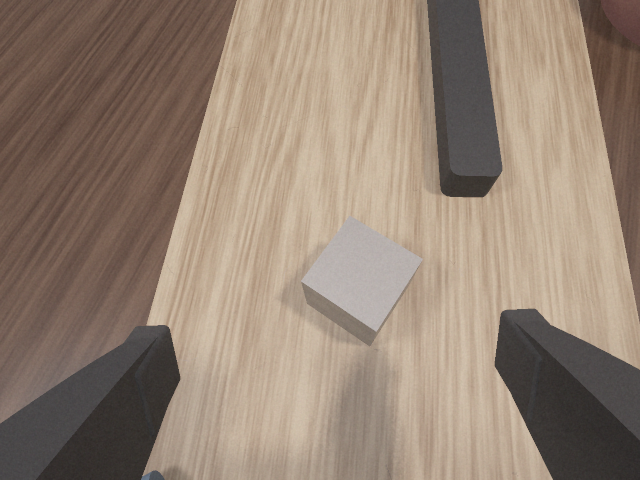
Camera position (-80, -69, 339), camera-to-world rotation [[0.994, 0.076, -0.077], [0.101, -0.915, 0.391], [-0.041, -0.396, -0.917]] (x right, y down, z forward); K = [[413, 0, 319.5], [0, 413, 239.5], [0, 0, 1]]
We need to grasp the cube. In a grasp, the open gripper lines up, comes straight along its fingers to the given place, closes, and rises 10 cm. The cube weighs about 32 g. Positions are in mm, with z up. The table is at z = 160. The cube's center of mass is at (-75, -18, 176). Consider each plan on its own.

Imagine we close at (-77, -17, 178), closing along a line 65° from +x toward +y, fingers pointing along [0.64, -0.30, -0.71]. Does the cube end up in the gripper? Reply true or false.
true

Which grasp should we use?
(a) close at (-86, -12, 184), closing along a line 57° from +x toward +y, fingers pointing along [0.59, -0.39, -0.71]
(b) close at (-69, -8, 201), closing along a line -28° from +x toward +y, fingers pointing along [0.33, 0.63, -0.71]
(a)

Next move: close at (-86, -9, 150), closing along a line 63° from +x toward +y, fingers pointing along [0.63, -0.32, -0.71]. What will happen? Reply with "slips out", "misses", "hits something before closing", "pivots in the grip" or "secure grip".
hits something before closing

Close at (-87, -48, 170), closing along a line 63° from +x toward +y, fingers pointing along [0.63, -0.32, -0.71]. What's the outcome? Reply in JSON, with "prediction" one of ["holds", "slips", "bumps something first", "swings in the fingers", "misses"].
{"prediction": "bumps something first"}

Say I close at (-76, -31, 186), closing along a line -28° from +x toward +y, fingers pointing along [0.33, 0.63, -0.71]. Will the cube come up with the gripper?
Yes.

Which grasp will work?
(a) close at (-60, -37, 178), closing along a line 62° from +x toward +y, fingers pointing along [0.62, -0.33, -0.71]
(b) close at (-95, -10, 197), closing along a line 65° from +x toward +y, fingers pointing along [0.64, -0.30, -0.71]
(a)

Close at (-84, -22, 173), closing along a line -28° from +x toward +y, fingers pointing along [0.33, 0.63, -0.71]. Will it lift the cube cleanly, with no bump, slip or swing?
Yes.

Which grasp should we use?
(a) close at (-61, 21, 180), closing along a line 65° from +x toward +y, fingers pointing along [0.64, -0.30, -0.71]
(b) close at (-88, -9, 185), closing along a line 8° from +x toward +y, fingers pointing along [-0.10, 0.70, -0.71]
(b)
